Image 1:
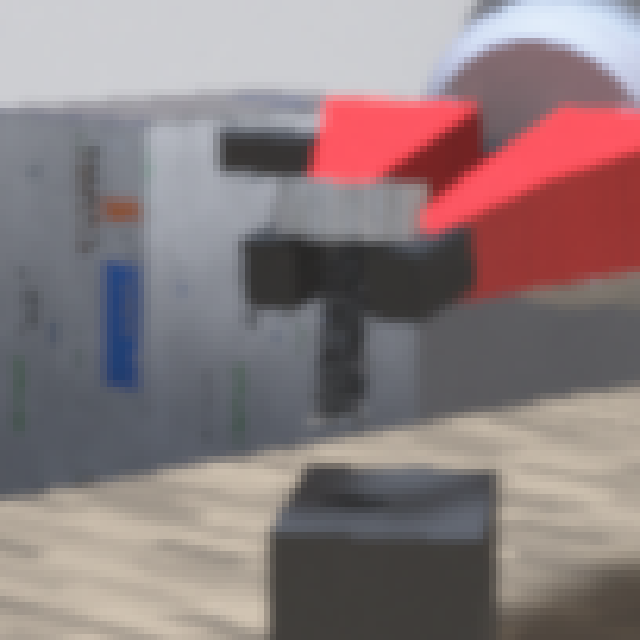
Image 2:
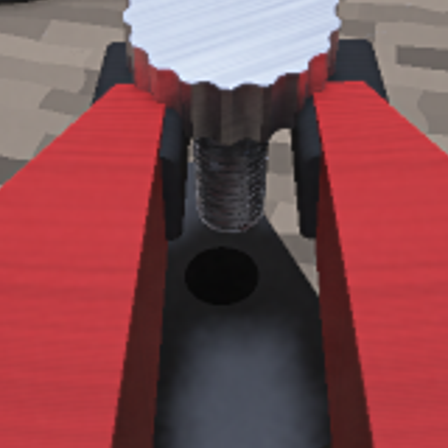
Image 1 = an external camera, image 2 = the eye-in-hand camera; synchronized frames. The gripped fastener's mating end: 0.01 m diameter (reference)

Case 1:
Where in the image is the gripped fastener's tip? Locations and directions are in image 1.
x=339, y=422
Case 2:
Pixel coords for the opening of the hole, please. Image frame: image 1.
x=355, y=502
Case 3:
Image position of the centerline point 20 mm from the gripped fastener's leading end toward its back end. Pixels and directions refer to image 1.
x=345, y=296
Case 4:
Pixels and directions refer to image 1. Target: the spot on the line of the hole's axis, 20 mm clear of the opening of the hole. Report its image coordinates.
x=356, y=377
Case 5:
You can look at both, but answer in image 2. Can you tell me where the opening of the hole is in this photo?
x=221, y=275
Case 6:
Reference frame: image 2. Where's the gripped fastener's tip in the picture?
x=230, y=206
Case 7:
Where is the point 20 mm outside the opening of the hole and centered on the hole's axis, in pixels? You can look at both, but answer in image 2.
x=218, y=188
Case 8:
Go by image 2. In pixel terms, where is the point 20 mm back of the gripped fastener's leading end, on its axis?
x=231, y=116
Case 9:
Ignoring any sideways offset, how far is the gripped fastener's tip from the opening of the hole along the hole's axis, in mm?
13 mm
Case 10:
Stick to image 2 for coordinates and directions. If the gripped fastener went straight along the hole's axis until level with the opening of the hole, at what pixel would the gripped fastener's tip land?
x=231, y=261
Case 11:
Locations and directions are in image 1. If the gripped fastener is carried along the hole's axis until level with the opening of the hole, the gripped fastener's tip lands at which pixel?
x=338, y=504
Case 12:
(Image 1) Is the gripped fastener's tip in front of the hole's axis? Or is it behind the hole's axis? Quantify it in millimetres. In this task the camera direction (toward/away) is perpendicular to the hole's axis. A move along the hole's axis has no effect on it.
2 mm in front
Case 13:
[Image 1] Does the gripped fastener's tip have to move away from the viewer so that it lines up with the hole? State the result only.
yes
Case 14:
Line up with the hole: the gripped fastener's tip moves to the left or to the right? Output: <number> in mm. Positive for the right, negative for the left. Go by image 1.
3
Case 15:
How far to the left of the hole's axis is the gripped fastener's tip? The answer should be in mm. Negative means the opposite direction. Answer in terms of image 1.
3
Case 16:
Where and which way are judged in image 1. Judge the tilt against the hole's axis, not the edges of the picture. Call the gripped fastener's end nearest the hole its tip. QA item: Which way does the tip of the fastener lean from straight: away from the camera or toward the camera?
The tip leans 6° toward the camera.
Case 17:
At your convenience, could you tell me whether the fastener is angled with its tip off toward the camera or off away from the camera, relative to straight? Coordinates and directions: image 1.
Toward
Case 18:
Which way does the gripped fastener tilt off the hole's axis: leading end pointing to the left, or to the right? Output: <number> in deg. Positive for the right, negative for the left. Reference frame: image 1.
-2
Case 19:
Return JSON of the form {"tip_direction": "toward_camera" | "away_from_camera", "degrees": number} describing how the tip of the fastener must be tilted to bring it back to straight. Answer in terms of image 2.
{"tip_direction": "toward_camera", "degrees": 6}
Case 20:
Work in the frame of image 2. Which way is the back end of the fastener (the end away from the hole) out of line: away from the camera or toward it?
Toward it
